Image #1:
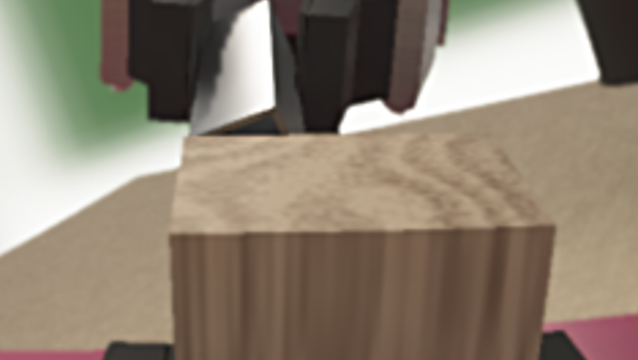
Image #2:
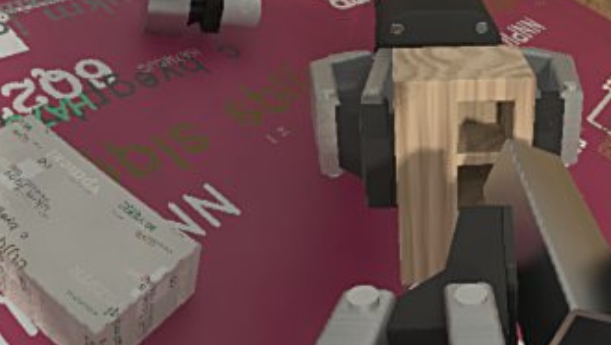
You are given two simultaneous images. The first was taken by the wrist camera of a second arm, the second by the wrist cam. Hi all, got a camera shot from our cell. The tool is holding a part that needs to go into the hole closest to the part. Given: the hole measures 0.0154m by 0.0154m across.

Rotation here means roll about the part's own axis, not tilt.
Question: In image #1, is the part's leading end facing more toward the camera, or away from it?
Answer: Toward
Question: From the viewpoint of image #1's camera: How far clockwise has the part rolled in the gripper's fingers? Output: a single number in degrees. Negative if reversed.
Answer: -25.9
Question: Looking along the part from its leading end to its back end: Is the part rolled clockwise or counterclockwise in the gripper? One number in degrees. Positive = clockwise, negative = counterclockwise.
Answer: -25.9
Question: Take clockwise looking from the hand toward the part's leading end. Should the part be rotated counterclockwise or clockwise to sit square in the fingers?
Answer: Counterclockwise
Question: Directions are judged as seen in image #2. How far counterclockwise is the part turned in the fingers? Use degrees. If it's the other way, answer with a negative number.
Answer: -25.9
